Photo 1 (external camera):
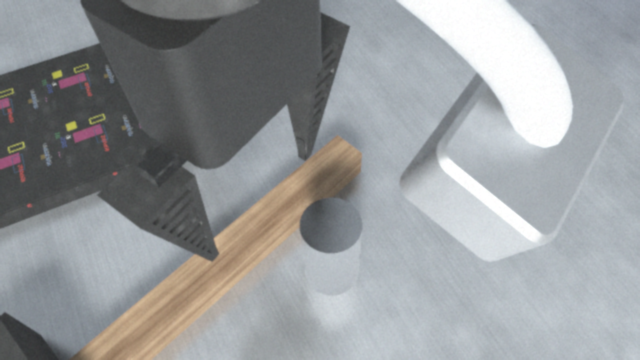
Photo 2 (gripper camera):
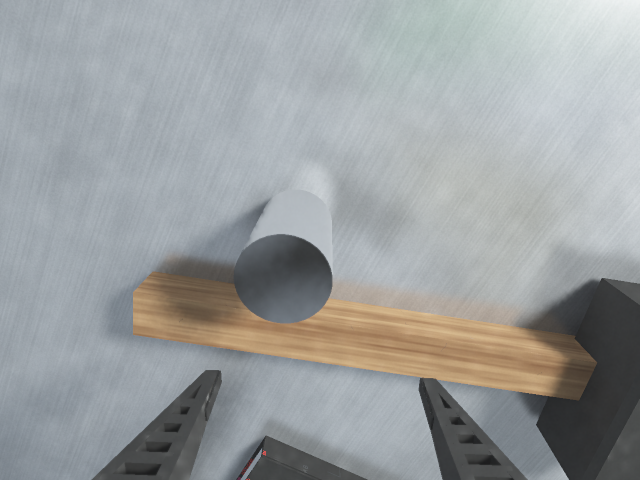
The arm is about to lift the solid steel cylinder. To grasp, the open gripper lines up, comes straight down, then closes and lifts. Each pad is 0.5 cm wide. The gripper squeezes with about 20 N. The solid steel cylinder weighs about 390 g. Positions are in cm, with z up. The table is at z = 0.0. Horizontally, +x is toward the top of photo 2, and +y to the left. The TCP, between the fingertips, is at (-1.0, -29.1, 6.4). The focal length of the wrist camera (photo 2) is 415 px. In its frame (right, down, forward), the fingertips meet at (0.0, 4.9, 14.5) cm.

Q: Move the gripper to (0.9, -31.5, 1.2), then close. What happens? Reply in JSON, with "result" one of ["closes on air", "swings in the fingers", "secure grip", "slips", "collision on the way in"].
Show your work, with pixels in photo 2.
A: Open fingertips: (299, 266) and (454, 271)
Their height above the table: 1.2 cm
Way in: a finger hits the solid steel cylinder at (290, 322).
Answer: {"result": "collision on the way in"}

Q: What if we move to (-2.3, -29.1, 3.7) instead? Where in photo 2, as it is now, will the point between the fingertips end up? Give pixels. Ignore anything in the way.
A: (321, 364)

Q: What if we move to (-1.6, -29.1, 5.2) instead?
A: (320, 371)
